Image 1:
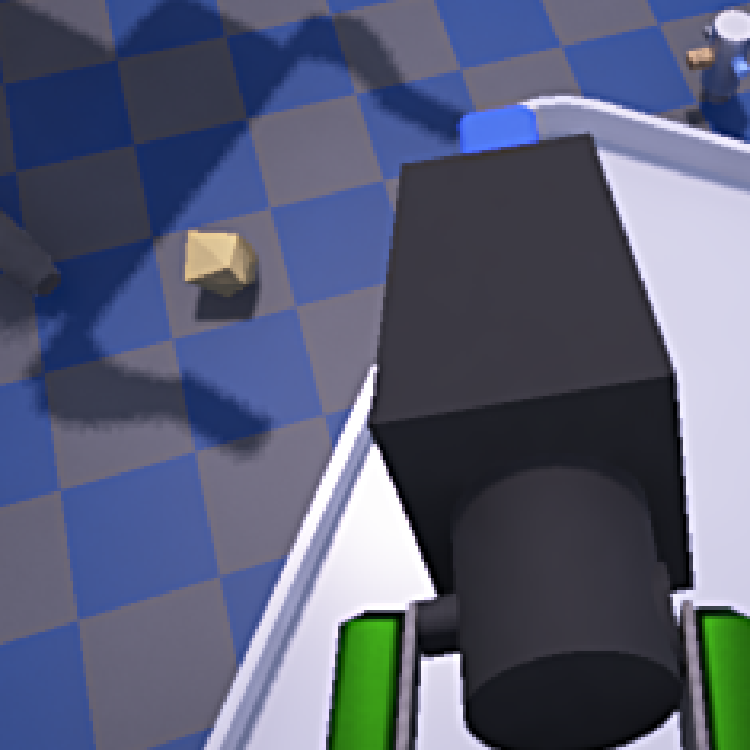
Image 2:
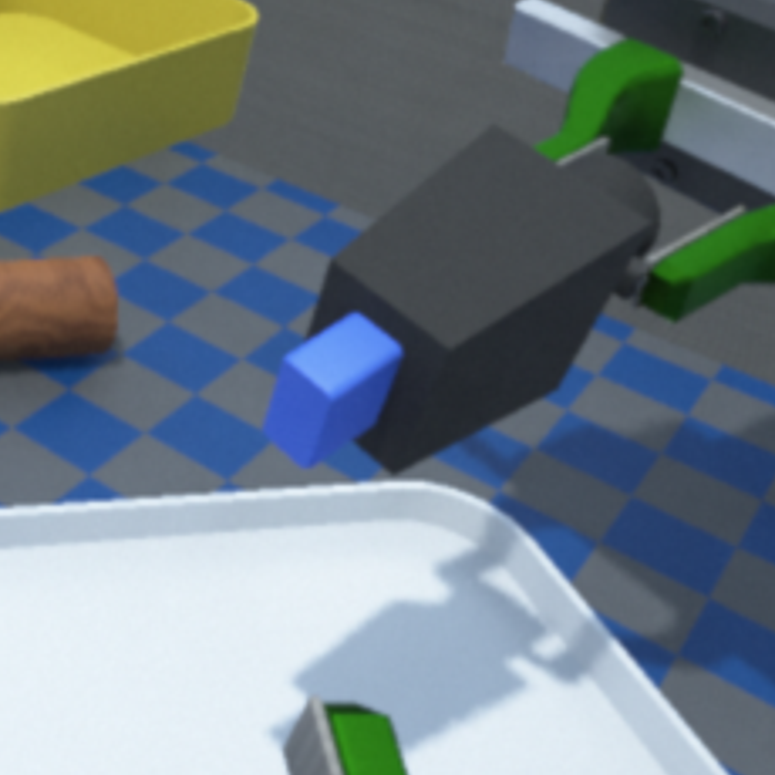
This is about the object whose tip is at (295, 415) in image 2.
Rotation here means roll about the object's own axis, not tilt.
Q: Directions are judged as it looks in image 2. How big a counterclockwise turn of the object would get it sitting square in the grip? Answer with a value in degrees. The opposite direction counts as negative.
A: 9

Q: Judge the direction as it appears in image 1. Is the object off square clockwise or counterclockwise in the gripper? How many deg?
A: counterclockwise, 9°

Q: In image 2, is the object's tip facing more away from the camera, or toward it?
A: toward
